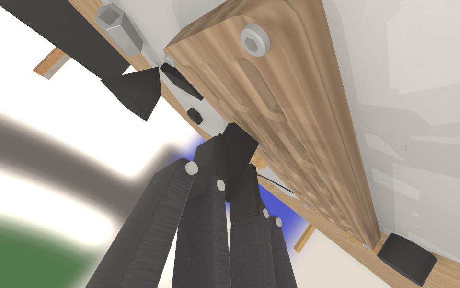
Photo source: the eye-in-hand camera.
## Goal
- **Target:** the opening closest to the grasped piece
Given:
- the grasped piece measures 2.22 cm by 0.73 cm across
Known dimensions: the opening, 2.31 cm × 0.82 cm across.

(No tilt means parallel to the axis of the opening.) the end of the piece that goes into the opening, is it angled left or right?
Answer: left
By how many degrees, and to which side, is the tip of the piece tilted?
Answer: 9° to the left
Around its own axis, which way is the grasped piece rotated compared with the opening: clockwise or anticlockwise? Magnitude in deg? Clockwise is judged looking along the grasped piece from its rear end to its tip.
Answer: 13° anticlockwise
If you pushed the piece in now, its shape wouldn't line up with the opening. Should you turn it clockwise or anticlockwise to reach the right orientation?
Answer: Turn it clockwise.
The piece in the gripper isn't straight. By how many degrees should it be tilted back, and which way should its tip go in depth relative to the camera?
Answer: 9°, tip toward the camera
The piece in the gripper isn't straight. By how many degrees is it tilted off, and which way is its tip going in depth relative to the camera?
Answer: 9°, tip away from the camera
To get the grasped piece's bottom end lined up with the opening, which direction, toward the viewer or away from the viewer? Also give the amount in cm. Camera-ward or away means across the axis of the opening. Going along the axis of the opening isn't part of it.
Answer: Unclear from this view: probably between 0.50 cm toward and 0.70 cm away. A closer look or another angle would help.
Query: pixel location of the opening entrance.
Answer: (242, 129)
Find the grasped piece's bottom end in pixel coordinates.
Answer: (244, 133)
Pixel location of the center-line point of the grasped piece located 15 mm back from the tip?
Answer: (232, 154)
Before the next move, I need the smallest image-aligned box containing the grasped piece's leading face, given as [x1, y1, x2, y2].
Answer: [228, 121, 260, 143]
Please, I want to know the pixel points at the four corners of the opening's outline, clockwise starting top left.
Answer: (228, 116), (235, 118), (255, 141), (247, 138)
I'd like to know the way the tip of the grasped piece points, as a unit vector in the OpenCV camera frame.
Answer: [0.47, -0.84, 0.27]
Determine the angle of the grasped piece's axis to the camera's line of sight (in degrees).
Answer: 69
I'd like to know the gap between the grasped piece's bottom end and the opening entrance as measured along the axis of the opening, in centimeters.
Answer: 0.16
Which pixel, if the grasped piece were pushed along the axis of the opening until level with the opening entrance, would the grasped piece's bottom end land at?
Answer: (245, 131)
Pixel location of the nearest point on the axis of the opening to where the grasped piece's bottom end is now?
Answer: (240, 131)
